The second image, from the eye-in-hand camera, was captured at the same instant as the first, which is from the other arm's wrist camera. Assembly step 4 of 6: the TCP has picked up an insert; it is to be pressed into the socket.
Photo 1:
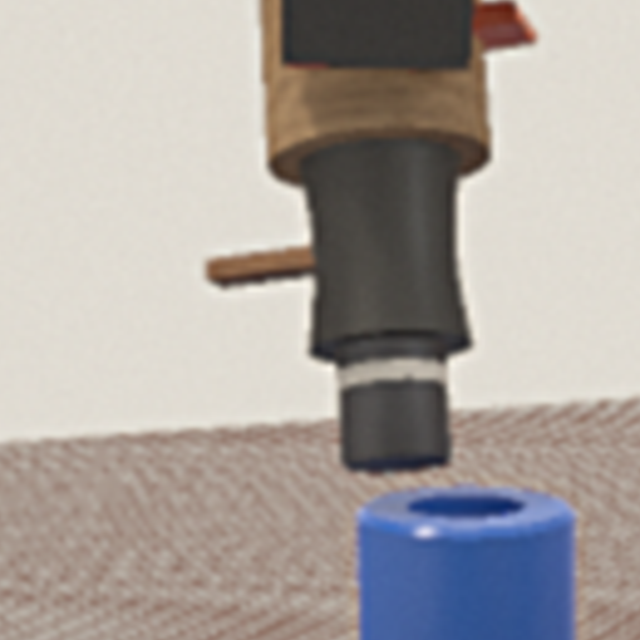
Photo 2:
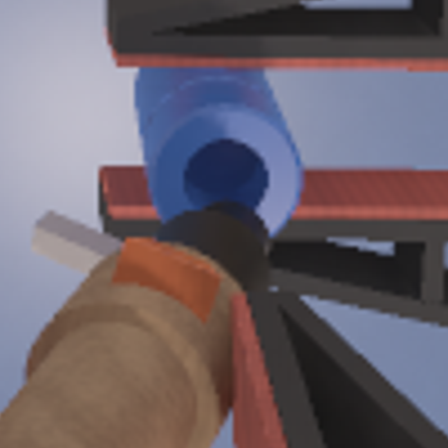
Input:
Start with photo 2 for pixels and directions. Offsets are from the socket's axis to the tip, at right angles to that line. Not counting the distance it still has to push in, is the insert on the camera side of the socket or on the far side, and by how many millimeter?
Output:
On the far side, 3.5 mm.
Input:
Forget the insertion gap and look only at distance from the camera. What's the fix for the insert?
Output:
Move it toward the camera.
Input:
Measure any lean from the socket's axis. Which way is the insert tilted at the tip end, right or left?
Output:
Right
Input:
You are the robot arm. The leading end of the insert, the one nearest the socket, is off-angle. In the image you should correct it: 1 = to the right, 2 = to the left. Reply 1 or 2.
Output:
2
